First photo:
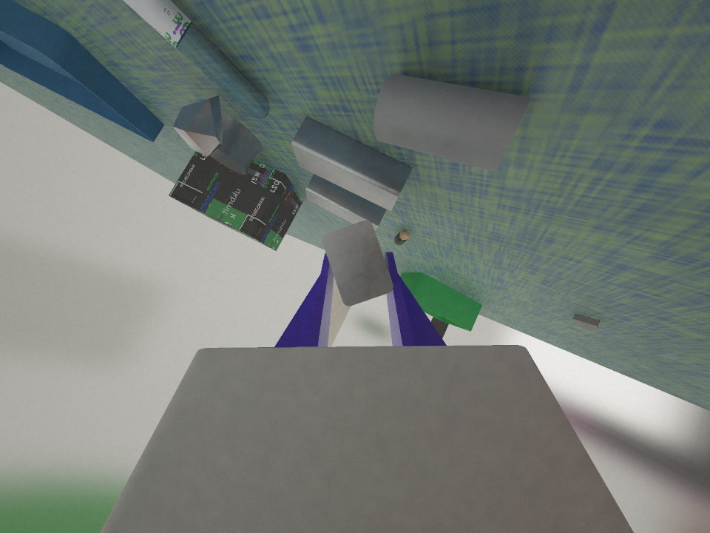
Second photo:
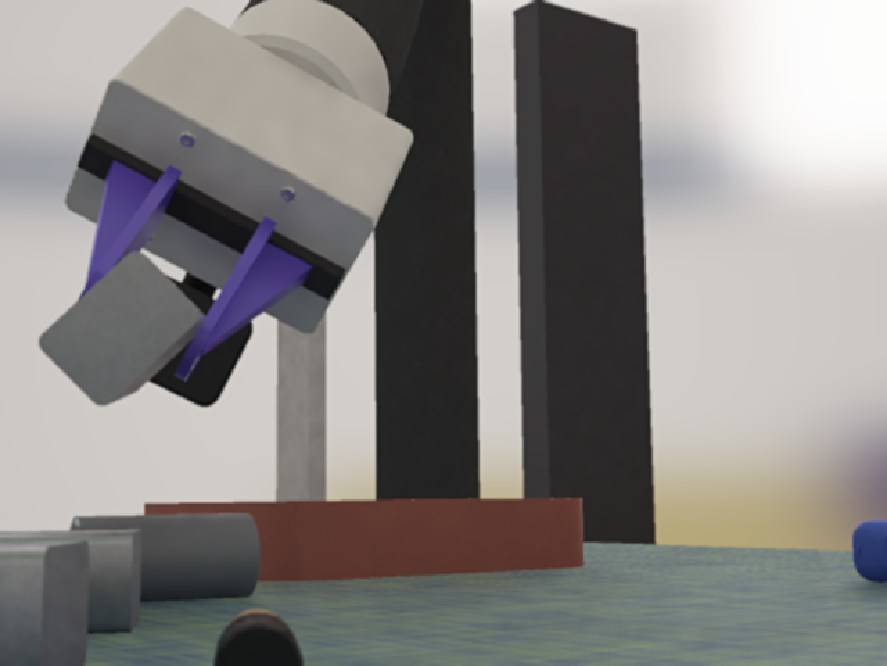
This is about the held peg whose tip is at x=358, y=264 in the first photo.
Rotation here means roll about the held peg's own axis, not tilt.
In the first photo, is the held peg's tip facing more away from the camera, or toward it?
away
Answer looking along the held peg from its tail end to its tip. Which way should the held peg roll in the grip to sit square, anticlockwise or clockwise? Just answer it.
clockwise
